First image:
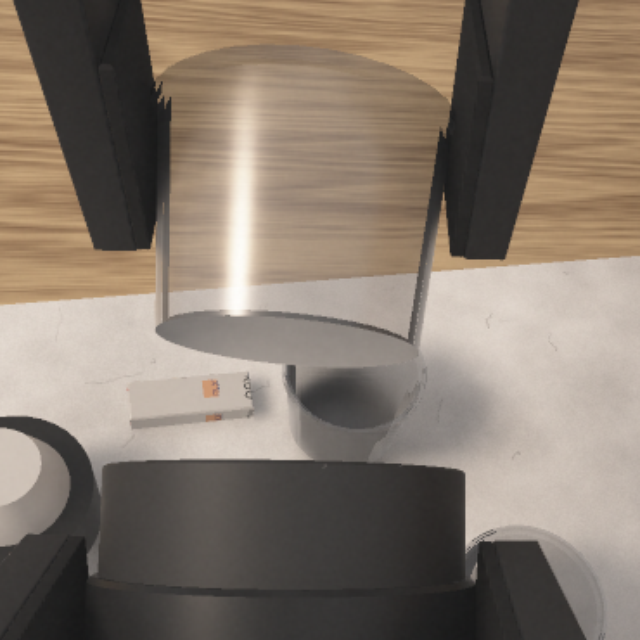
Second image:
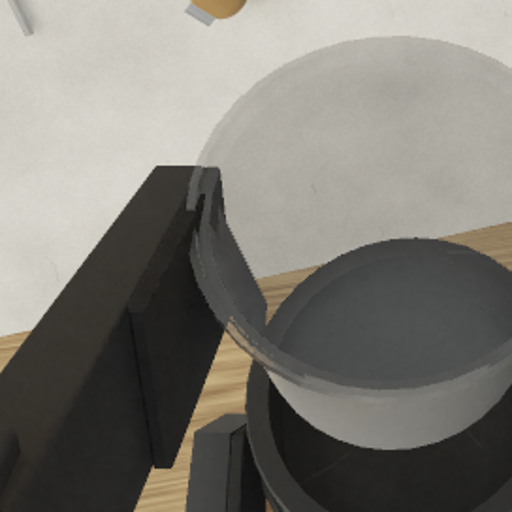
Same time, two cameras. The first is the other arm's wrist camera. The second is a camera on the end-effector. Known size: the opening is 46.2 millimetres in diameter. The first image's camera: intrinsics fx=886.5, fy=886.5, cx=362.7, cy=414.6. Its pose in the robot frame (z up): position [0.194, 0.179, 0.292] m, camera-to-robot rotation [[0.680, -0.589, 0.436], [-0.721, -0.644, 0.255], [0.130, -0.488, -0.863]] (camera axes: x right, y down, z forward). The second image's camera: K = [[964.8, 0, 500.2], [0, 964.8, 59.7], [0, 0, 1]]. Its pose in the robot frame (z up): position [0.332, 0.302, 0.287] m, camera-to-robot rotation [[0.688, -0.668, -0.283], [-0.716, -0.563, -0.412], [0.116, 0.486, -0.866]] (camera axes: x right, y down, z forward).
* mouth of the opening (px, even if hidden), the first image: [287, 469]
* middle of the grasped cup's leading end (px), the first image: [288, 344]
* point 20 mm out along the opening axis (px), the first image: [289, 340]
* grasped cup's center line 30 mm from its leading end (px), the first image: [303, 162]
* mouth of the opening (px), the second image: [407, 381]
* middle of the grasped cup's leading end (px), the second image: [397, 310]
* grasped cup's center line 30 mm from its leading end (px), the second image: [395, 218]
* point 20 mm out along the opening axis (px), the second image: [399, 335]
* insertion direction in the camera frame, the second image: [-0.02, 0.61, 0.79]
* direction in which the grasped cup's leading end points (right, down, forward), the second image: [-0.08, 0.60, 0.79]
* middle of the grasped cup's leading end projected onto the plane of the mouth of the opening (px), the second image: [405, 357]
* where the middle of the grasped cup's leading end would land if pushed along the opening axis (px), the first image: [285, 471]
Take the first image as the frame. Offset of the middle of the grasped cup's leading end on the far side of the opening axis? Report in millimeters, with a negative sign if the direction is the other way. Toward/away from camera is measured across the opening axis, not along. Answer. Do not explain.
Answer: 4
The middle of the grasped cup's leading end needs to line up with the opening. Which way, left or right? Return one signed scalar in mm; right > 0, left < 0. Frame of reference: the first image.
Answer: 0
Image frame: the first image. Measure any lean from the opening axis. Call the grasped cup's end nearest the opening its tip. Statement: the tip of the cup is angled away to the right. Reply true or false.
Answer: false
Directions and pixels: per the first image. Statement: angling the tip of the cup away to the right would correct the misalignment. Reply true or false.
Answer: true
